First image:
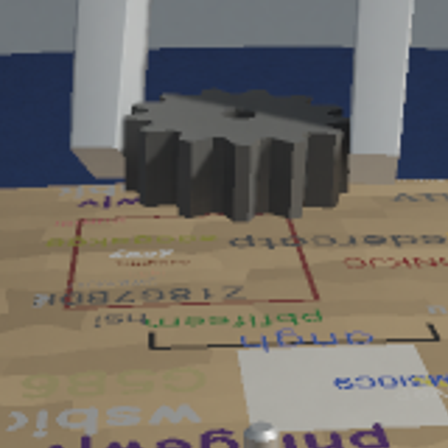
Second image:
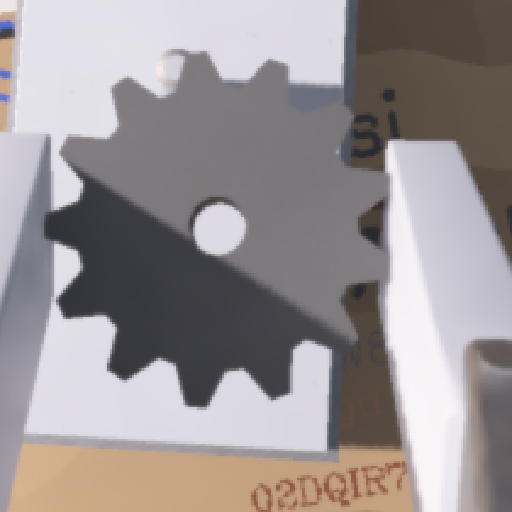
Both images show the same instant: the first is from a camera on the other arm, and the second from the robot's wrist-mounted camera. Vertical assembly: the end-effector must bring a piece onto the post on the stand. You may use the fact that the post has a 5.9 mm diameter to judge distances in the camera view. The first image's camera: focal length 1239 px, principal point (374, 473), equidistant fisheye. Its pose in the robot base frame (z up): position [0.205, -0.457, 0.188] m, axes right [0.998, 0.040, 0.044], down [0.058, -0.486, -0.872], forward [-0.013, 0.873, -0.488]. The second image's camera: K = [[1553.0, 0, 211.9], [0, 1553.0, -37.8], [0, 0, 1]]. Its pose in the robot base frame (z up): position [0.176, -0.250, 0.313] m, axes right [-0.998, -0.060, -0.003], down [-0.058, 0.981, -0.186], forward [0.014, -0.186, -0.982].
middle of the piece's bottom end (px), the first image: (236, 185)
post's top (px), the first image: (261, 426)
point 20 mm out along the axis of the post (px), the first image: (261, 314)
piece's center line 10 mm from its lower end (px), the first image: (238, 129)
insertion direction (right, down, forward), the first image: [-0.04, 0.87, 0.49]
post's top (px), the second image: (176, 67)
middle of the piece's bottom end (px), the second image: (220, 230)
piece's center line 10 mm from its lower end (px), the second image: (217, 226)
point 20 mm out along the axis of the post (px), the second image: (172, 49)
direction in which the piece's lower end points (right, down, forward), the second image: [0.03, 0.21, 0.98]
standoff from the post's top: 34.4 mm
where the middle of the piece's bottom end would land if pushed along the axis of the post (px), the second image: (219, 234)
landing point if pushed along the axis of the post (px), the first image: (236, 367)
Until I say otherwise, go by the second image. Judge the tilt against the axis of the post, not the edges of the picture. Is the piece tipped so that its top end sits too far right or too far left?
left
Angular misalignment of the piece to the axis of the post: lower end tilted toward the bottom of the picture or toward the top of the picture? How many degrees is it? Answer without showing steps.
down, 1 deg
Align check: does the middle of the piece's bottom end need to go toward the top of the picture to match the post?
yes
